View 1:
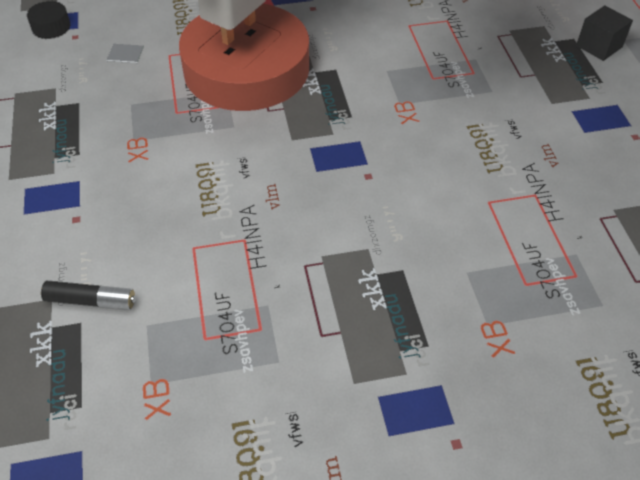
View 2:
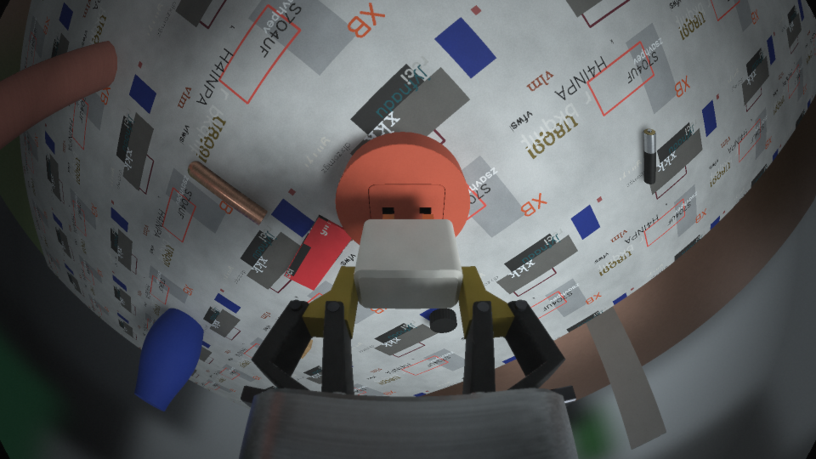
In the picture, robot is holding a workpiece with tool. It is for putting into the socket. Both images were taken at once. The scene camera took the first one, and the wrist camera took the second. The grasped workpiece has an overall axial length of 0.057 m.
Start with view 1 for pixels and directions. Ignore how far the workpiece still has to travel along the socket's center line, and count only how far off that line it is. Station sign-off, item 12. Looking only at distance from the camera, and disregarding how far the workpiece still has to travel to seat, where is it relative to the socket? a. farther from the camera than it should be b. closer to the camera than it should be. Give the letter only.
b
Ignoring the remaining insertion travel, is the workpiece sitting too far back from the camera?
No.
